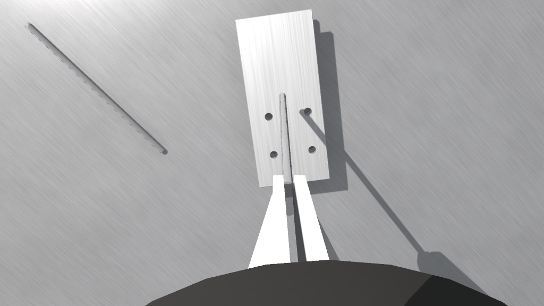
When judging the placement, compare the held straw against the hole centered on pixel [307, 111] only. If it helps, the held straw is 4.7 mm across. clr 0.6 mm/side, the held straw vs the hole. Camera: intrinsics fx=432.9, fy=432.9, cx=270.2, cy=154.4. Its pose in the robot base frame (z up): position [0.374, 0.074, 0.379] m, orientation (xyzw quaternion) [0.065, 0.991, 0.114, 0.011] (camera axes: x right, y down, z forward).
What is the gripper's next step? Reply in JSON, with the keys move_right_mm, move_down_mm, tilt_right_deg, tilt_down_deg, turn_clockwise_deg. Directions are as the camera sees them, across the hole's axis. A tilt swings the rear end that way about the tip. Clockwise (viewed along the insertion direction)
{"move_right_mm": 19.6, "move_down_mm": 13.8, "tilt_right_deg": 0, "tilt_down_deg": -13, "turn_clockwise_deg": 0}
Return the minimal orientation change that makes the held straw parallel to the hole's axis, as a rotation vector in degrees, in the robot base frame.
[13, -2, 0]
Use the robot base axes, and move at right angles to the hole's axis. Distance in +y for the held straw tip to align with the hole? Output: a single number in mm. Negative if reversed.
16.3
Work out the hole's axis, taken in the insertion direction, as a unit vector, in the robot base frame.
[0.00, 0.00, -1.00]
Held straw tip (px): (282, 96)
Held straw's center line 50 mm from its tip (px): (284, 123)
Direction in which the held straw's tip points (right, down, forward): [0.00, -0.44, 0.90]
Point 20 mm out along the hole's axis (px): (310, 115)
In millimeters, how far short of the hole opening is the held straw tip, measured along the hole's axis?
Hard to tell from nearly end-on: roughly 0 to 29 mm. A look from the side would help.
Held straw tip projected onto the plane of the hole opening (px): (281, 92)
